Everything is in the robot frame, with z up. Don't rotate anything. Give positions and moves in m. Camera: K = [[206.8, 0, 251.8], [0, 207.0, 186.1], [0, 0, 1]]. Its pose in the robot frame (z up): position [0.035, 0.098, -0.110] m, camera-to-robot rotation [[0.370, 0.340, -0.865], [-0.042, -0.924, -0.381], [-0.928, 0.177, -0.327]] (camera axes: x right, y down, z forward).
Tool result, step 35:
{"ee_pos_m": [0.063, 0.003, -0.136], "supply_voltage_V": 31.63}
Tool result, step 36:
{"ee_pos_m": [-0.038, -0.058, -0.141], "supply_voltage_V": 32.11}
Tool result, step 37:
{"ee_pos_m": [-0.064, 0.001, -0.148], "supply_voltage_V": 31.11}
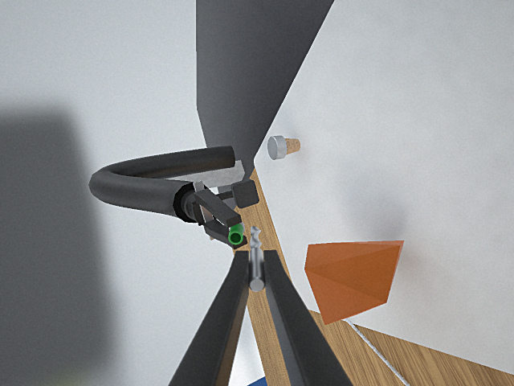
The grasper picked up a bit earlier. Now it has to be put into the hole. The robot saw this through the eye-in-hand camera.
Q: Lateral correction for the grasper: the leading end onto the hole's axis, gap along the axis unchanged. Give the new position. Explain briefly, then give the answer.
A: Now at [-0.064, 0.001, -0.148]
Move by [-0.005, -0.011, 0.019]
x: -0.064 - 0.005 = -0.069
y: 0.001 - 0.011 = -0.010
z: -0.148 + 0.019 = -0.129
Final answer: [-0.069, -0.010, -0.129]

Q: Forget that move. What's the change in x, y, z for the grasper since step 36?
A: [-0.026, 0.059, -0.007]

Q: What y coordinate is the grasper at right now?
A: 0.001

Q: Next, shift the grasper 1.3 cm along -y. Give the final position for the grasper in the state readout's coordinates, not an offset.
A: [-0.064, -0.012, -0.148]

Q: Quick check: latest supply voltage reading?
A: 31.11 V
